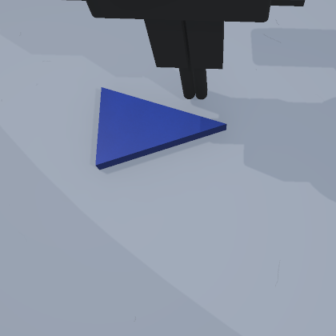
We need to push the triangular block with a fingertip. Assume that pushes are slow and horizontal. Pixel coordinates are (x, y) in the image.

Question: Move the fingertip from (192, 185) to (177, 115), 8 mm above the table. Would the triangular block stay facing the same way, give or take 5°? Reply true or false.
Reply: false
